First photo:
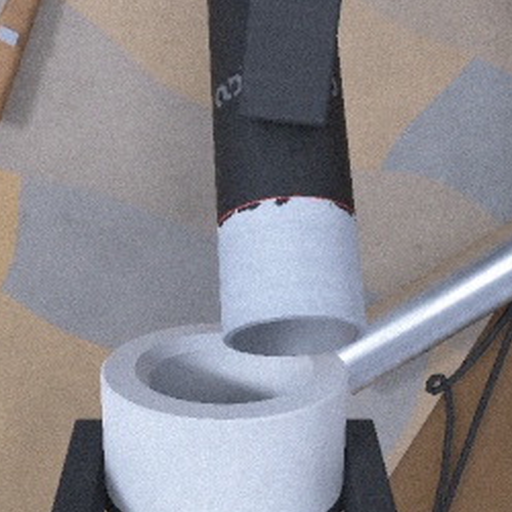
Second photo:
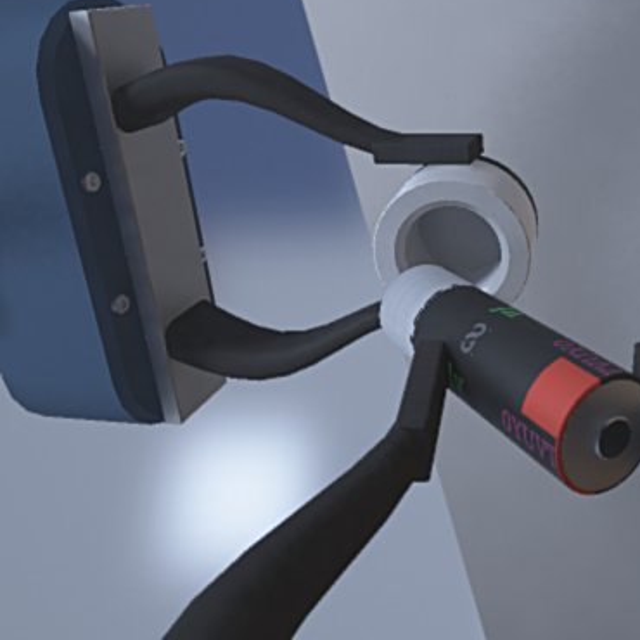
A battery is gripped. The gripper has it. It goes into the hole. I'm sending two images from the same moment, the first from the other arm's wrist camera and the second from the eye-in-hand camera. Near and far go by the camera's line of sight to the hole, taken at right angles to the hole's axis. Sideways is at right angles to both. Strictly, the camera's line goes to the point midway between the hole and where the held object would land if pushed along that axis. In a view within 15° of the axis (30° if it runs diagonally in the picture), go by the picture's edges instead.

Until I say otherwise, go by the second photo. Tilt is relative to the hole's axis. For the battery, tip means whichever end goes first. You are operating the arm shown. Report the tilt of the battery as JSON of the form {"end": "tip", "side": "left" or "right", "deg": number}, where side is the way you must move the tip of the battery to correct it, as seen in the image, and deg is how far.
{"end": "tip", "side": "right", "deg": 31.3}

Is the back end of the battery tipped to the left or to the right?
right

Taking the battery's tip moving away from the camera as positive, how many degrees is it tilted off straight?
23.2°

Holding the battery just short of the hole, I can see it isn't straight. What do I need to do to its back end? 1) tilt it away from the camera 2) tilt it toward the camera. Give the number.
1

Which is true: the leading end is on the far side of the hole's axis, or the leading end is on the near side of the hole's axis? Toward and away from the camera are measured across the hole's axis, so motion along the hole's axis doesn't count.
Far side

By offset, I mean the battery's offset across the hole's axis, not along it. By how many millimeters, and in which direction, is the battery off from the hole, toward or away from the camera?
12 mm away from the camera
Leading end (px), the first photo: (294, 338)
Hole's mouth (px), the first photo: (224, 365)
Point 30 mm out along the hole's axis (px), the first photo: (224, 173)
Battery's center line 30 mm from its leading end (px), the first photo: (281, 154)
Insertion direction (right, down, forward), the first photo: [0.00, 0.95, 0.31]
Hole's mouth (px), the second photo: (451, 255)
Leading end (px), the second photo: (421, 307)
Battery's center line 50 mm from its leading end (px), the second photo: (540, 388)
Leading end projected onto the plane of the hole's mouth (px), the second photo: (427, 295)
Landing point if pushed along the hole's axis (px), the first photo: (293, 382)

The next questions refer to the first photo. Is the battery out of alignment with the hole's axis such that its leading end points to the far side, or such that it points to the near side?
Near side

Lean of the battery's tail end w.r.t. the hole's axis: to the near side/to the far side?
Far side
